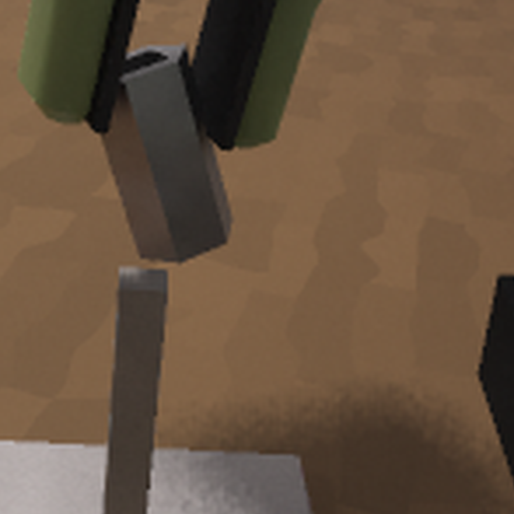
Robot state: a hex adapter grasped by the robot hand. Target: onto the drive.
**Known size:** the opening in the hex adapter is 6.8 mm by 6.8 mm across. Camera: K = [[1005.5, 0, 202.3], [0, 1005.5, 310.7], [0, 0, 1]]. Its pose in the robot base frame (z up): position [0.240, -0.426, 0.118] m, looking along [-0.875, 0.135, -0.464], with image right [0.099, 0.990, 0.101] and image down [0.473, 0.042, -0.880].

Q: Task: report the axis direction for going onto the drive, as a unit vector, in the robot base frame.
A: [0.00, 0.00, -1.00]

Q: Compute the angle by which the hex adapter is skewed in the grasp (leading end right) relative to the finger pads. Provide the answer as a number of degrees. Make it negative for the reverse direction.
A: 29

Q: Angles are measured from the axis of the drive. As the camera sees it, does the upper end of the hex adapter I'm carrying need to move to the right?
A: Yes

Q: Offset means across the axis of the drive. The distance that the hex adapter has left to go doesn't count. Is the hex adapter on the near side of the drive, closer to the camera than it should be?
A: No

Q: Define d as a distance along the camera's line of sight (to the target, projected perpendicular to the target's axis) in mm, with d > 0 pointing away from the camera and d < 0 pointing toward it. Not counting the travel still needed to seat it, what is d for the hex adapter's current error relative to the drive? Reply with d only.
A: 3.8

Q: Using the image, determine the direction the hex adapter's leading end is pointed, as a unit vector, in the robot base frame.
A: [0.01, 0.35, -0.94]

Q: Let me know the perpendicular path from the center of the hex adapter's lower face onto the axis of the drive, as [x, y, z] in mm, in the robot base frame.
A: [3.2, -5.6, 0.0]

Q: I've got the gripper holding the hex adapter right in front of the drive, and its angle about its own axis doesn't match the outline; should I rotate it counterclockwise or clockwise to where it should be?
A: Rotate it 19° clockwise.

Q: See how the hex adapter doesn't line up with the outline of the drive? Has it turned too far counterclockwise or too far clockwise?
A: counterclockwise

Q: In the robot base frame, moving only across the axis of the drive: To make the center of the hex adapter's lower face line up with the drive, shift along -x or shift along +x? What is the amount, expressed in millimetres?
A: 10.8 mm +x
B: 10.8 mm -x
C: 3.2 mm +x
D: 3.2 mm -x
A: C

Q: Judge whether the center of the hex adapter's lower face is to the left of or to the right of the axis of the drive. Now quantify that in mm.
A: 5.2 mm right

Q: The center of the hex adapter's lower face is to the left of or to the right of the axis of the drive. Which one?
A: right
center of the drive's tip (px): (143, 279)
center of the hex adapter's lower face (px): (187, 240)
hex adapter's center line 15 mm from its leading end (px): (156, 134)
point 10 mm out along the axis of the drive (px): (149, 207)
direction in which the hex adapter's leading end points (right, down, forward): [0.25, 0.84, 0.48]
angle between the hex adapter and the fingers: 30°
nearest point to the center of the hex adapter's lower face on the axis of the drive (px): (146, 248)
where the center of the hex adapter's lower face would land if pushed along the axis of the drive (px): (184, 270)
